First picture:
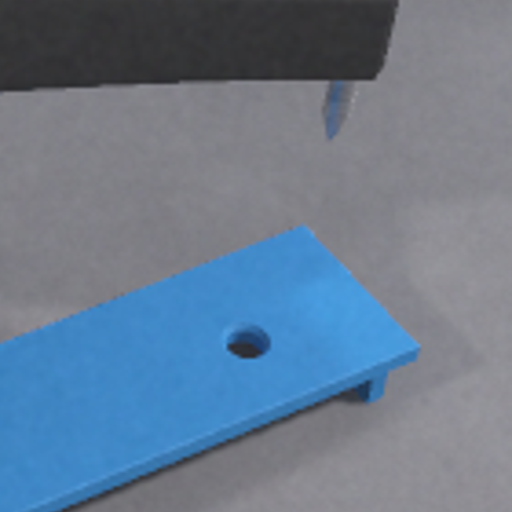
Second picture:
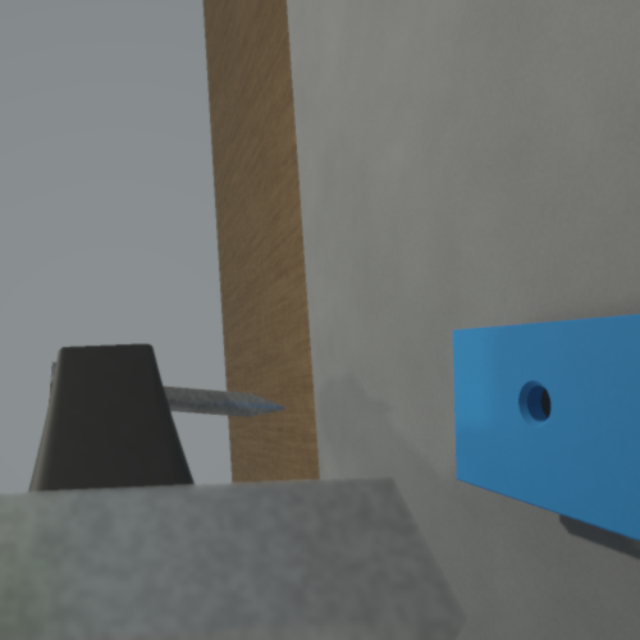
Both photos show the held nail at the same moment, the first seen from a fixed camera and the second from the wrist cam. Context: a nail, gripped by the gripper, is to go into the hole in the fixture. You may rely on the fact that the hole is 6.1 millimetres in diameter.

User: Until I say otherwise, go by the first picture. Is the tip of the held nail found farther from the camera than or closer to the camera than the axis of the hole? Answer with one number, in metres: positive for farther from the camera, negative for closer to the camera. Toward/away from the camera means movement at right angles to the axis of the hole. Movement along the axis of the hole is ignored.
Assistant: 0.0053
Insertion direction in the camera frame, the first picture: [-0.07, 0.77, 0.64]
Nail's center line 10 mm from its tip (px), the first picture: (340, 96)
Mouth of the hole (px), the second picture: (534, 404)
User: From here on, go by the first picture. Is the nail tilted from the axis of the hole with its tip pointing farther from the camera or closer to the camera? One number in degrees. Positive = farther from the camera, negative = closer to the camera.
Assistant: 9.1
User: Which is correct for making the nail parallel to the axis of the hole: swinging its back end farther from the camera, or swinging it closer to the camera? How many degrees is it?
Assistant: Farther, 9.1°
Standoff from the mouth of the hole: 0.0393 m
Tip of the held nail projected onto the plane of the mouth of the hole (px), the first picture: (291, 325)
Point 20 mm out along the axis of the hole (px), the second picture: (414, 409)
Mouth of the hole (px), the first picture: (245, 340)
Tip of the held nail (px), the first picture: (329, 139)
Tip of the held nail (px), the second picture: (284, 408)
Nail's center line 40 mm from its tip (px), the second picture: (59, 389)
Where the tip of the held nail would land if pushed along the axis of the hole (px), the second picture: (502, 397)
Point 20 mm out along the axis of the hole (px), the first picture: (263, 247)
